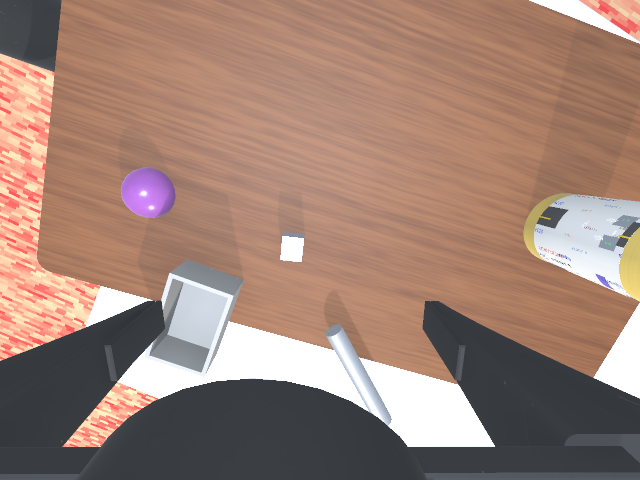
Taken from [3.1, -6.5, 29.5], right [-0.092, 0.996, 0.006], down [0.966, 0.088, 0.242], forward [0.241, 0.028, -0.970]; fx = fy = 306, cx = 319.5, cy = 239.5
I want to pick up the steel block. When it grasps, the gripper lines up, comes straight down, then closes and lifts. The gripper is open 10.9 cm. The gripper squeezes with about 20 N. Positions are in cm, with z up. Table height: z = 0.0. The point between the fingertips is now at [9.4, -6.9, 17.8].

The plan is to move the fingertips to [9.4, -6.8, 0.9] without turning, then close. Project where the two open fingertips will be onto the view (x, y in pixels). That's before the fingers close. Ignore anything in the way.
[251, 230] and [365, 230]

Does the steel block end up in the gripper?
No.
